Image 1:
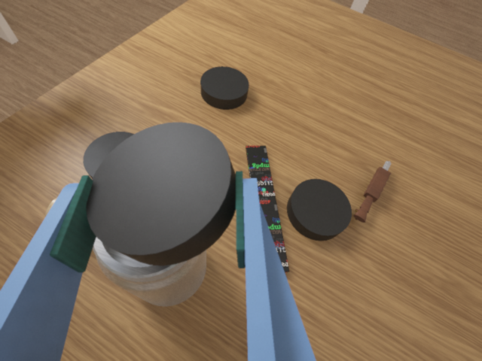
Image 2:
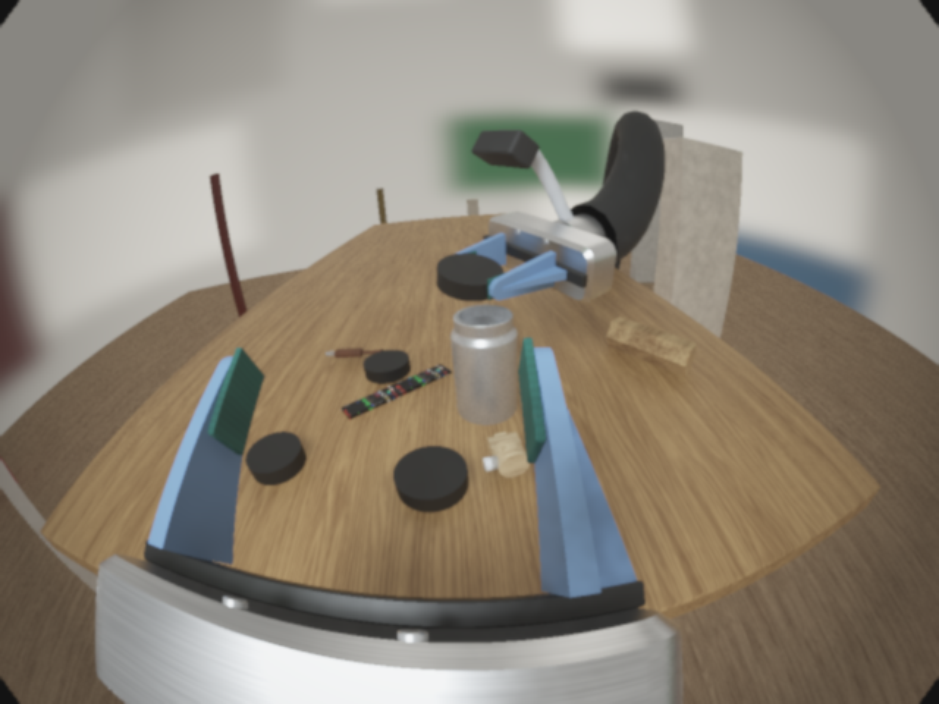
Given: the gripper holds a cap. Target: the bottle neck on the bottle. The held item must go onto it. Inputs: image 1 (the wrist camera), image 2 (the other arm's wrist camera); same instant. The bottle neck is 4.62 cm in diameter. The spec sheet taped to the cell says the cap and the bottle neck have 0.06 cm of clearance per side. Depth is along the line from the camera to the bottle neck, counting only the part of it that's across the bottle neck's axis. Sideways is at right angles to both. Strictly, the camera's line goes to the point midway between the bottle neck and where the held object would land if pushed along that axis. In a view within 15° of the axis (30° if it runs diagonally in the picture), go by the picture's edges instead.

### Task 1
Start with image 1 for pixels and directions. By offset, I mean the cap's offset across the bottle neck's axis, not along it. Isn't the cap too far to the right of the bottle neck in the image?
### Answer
Yes
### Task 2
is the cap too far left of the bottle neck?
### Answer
no
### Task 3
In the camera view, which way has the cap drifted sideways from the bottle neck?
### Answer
To the right
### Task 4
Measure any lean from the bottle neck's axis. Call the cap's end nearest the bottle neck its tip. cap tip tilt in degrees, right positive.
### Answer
15
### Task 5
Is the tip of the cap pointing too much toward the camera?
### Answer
Yes
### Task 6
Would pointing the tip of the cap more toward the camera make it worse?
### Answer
Yes
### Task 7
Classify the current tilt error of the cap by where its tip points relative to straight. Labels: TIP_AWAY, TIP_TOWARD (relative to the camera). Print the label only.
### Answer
TIP_TOWARD
